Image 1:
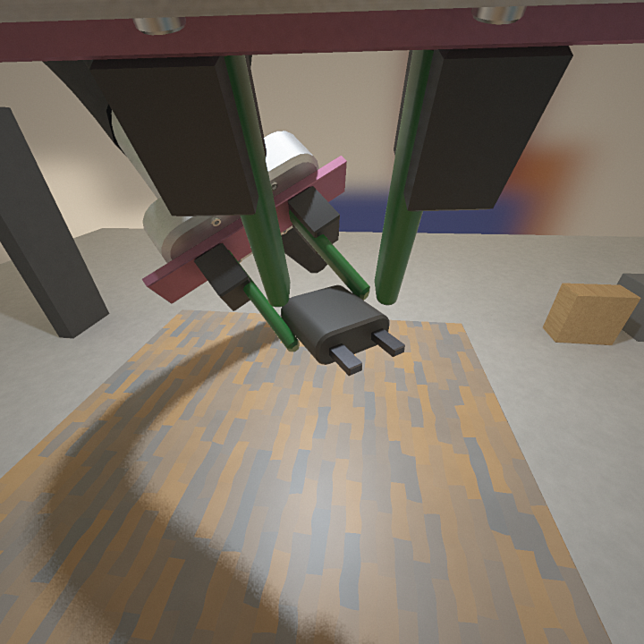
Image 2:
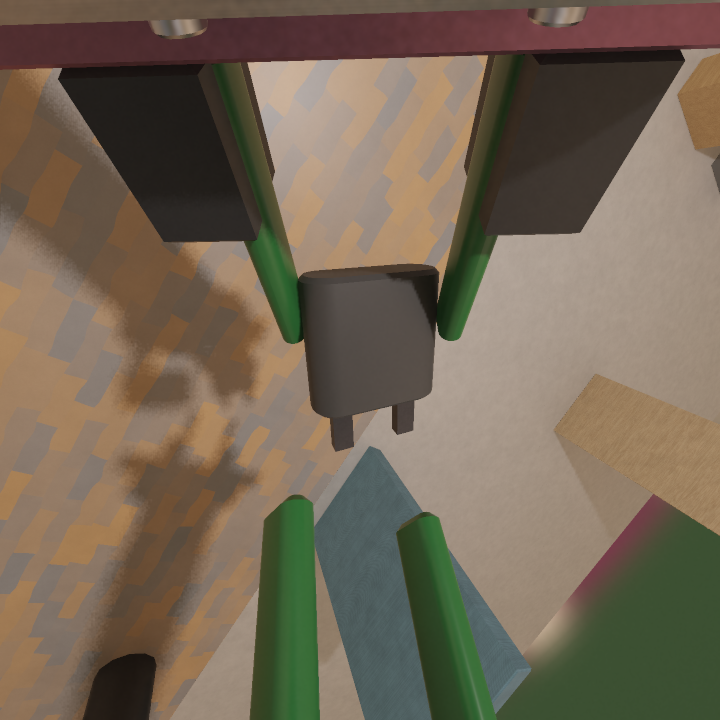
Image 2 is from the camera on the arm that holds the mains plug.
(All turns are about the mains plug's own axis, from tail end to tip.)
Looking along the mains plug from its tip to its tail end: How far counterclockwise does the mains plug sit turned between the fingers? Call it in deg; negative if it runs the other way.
-23
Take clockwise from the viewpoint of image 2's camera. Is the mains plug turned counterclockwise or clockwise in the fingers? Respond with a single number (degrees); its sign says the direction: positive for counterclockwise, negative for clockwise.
23
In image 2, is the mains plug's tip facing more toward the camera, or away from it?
Away
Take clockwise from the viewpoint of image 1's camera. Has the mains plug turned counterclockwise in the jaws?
No
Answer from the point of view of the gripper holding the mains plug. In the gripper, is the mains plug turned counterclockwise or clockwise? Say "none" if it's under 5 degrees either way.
Counterclockwise
